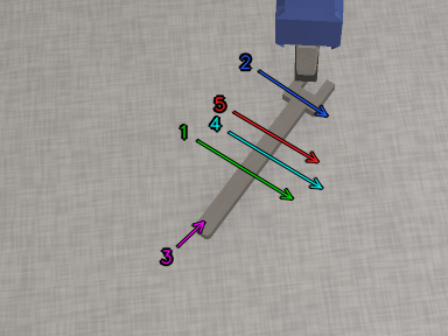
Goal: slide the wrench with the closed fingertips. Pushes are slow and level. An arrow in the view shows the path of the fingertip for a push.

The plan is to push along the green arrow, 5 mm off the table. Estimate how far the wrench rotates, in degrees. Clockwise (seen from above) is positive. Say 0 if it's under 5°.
-37
